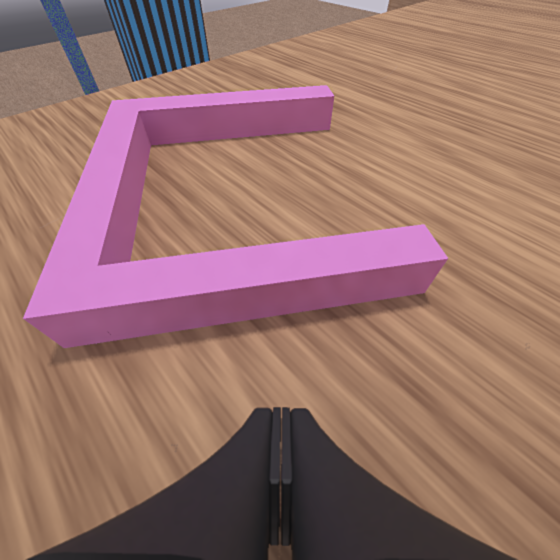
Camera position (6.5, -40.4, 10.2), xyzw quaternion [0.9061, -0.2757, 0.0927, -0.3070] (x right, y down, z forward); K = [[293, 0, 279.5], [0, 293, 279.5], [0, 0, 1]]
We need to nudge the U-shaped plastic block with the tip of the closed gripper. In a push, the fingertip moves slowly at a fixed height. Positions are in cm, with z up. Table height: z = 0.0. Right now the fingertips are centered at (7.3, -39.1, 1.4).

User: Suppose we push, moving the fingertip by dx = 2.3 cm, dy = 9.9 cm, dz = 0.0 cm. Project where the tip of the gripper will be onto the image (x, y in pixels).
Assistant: (204, 207)

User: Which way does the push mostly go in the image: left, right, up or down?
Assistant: up

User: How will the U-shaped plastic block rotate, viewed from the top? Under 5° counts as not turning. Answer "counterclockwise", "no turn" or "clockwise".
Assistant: no turn

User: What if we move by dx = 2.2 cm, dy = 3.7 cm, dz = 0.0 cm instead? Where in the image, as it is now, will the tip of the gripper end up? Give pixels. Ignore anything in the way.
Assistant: (273, 300)
